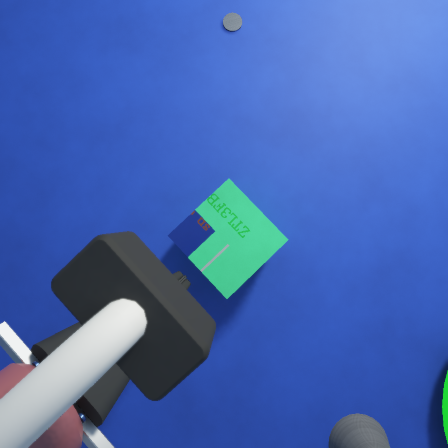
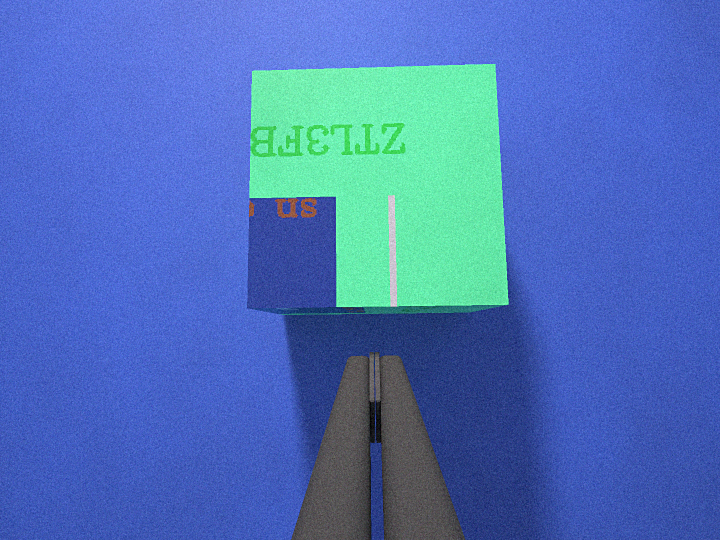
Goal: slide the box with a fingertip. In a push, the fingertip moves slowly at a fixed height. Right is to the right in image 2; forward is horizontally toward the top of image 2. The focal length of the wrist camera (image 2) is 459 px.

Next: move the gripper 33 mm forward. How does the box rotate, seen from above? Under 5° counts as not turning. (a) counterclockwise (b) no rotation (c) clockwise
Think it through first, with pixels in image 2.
The push goes from (374, 372) to (373, 261).
In image 2, it goes mostly up.
The center of mass is at (374, 206). Projected to the push's height, it's at (374, 196).
The push's line passes through the center of mass.
Pushing up, through the center of mass, slides it with almost no turn.
Answer: b
